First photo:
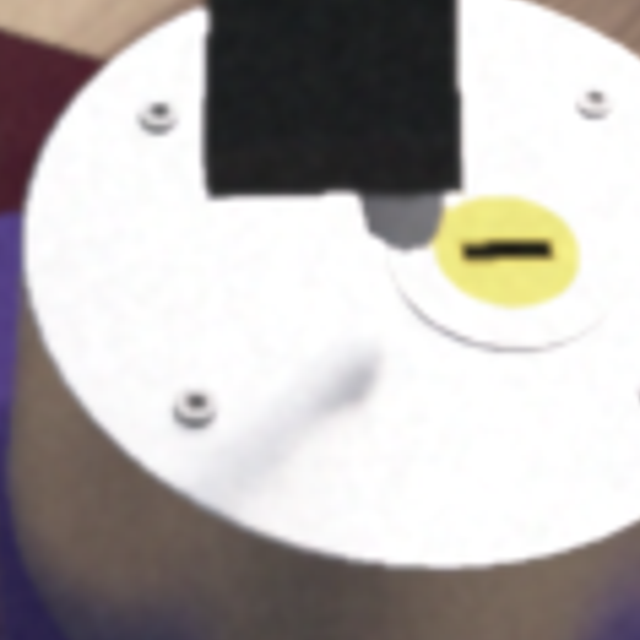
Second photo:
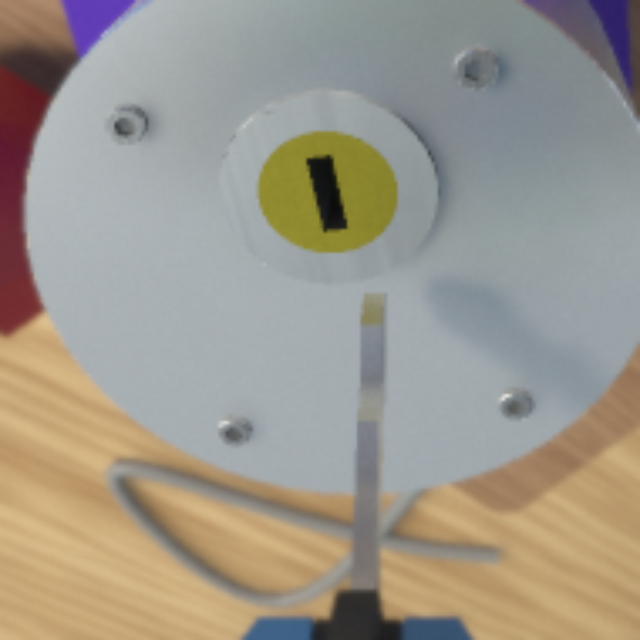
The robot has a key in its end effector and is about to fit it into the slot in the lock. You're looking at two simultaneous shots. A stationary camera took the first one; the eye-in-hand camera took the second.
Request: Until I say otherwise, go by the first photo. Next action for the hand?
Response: Tilt the key's back end 14° to the right and 4° away from the viewer, pivoting on its tip. Roll it 8° anticlockwise, as seen from its back end. Move the key 8 mm to the right and 6 mm away from the viewer. Then push it straight in.
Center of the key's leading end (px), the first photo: [413, 244]
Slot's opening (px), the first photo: [507, 250]
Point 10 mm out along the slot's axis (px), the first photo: [523, 178]
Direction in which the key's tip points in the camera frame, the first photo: [0.22, 0.60, 0.77]
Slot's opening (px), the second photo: [327, 194]
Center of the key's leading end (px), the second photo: [375, 300]
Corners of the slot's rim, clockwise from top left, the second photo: [305, 158], [331, 154], [348, 228], [323, 231]
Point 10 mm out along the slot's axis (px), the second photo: [315, 244]
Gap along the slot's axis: 6 mm
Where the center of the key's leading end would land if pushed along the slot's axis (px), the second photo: [379, 270]
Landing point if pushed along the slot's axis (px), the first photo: [405, 284]
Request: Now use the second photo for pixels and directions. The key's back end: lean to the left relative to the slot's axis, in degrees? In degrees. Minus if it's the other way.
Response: -4
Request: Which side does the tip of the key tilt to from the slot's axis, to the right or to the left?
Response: Left
